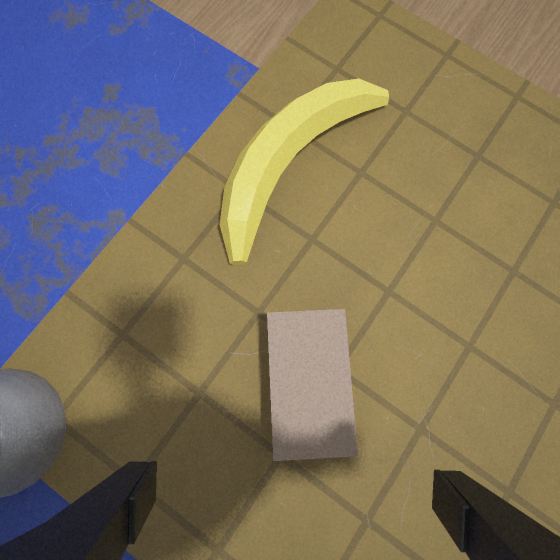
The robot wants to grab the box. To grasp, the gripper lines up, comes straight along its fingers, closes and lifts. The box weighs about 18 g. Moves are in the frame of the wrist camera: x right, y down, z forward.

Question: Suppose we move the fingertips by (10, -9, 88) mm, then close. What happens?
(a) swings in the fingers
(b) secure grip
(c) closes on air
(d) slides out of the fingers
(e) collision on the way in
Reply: b

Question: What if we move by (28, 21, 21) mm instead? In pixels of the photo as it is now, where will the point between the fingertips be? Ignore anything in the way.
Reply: (367, 512)

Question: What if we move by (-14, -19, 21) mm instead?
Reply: (255, 404)

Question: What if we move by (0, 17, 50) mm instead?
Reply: (291, 463)

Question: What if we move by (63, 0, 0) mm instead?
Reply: (490, 484)
